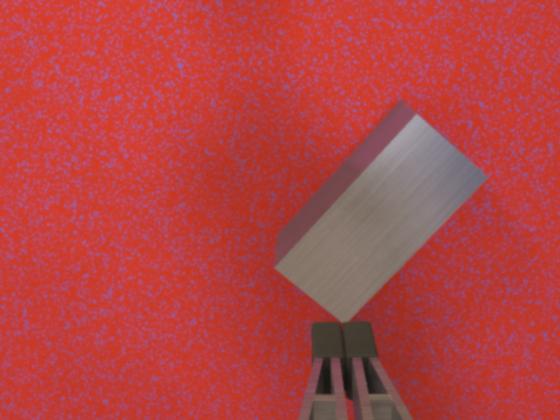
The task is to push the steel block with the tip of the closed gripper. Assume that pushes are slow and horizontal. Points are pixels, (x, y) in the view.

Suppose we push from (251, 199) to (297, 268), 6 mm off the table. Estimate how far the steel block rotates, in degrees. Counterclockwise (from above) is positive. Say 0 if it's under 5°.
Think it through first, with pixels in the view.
In the view, it goes mostly down.
The center of mass is at (373, 208). Projected to the push's height, it's at (370, 199).
The push's line passes left of the center of mass.
Pushing down, left of the center of mass, turns it counterclockwise.
Answer: 25
